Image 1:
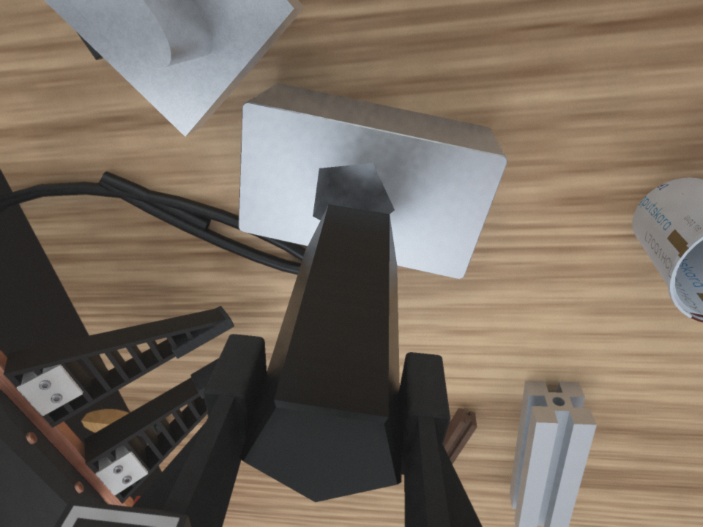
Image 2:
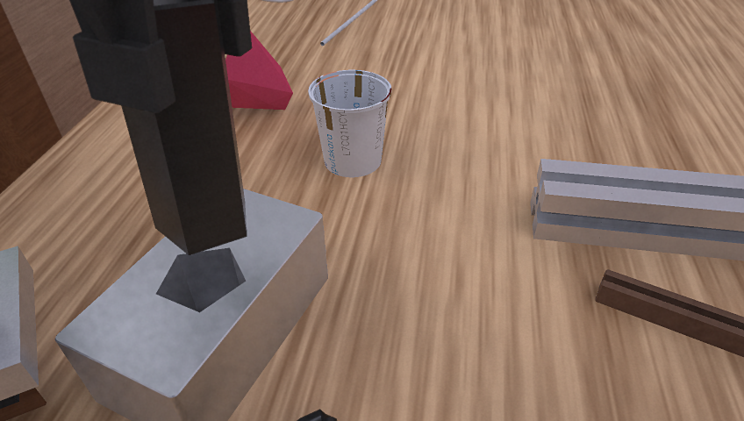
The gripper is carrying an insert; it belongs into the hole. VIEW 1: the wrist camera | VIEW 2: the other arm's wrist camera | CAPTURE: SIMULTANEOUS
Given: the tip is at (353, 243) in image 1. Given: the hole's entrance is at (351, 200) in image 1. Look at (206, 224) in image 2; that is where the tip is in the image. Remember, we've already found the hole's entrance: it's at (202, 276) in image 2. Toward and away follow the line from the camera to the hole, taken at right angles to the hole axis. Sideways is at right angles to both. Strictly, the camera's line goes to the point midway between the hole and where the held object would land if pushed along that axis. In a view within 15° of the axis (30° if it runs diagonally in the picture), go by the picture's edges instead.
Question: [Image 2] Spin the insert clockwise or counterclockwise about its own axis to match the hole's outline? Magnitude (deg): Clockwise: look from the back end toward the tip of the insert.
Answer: counterclockwise, 16 degrees
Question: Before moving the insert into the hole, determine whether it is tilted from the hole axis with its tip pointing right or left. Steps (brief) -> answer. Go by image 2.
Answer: Tip at (206, 224)
50 mm back along its center line: (180, 96)
If it were straight, that would be at (171, 100)
The difference has a component of 10.7 px right
At about 3.49 px/mm, that's 10.7 / 3.49 = 3.1 mm
Its back end leans asin(3.1 / 50) = 4° that way, so its tip points left
=> left
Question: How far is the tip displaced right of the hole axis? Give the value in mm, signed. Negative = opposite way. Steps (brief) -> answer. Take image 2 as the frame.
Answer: Tip at (206, 224), hole at (202, 276)
Gap along the axis ≈ 24.8 mm
Pushed straight in, it lands at (220, 271)
Its miss has a component of 18.7 px right
Scale that way ≈ 2.71 px/mm
Offset = 18.7 / 2.71 = 6.9 mm
=> 6.9
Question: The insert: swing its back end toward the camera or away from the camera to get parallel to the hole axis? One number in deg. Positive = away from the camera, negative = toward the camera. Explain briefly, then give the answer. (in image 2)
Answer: Tip at (206, 224)
50 mm back along its center line: (180, 96)
If it were straight, that would be at (171, 100)
The difference has a component of 2.1 px away from the camera
At about 1.59 px/mm, that's 2.1 / 1.59 = 1.3 mm
Its back end leans asin(1.3 / 50) = 1° that way, so its tip points toward the camera
=> -1
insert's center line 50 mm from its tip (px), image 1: (339, 345)
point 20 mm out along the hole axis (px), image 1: (343, 223)
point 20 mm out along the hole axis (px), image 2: (190, 239)
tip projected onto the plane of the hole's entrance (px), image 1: (361, 213)
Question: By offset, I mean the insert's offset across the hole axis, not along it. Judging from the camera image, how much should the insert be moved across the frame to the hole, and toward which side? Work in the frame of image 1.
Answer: 5.6 mm toward the left
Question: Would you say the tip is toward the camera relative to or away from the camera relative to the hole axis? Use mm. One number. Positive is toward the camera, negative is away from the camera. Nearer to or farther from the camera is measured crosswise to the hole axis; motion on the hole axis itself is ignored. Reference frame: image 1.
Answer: -4.0
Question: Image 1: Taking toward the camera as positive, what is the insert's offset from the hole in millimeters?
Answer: -4.0 mm
